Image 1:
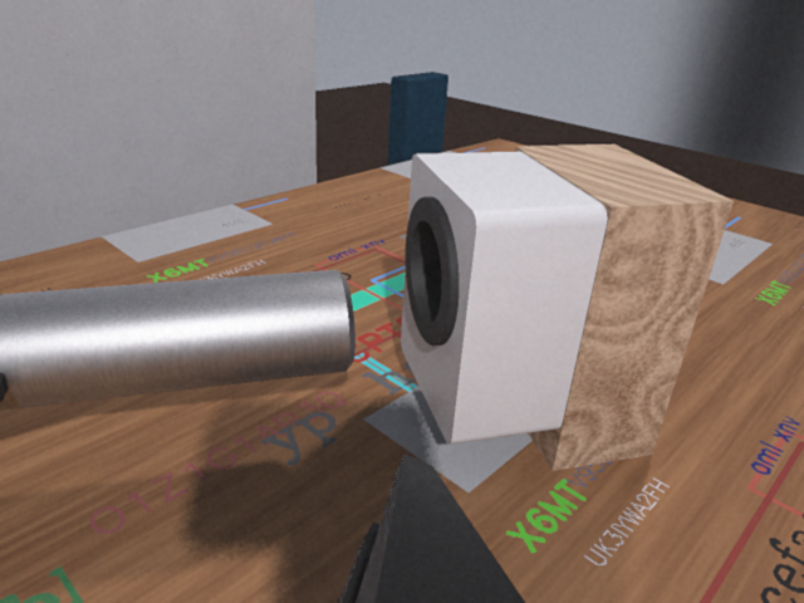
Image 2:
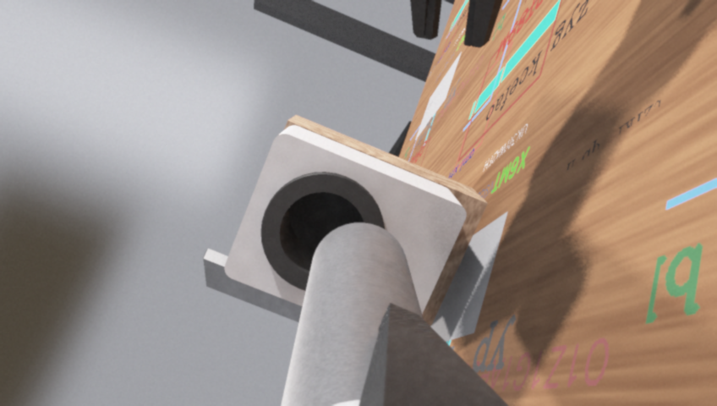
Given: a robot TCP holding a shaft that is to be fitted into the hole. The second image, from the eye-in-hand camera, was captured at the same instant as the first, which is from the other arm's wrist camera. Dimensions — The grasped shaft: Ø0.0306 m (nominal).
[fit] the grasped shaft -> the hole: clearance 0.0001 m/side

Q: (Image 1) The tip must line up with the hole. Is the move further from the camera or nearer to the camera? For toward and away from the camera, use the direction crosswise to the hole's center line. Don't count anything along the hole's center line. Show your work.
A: Image 1: tip at (346, 320), hole at (424, 272)
Image 2: tip at (359, 267), hole at (322, 234)
Let g be the gap along the axis, d the offset away from image 1's camera, and s the offset downward in image 1
s ≈ 12.4 mm
In image 1 it looks 24.4 mm out along the axis: 0.96 g + 0.29 d - 0.01 s = 24.4
In image 2 it looks 7.9 mm out along the axis: 0.25 g + 0.92 d - 0.31 s = 7.9
Solving: g = 23.6 mm, d = 6.3 mm
=> nearer
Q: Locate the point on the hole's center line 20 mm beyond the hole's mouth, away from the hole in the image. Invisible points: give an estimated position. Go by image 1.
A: (359, 276)
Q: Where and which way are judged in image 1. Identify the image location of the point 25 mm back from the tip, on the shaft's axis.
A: (261, 327)
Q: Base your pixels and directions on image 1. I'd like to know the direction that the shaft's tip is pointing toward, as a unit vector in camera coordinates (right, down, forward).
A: [0.97, -0.09, 0.24]
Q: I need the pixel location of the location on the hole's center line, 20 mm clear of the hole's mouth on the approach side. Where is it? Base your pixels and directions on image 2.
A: (319, 249)
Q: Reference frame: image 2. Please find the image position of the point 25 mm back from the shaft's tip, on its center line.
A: (360, 293)
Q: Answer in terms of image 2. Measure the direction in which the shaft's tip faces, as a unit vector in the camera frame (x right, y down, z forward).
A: [0.00, -0.19, 0.98]
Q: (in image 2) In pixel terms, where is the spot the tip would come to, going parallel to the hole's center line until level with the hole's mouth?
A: (359, 248)
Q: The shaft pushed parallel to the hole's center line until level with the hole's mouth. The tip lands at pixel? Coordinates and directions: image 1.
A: (422, 313)
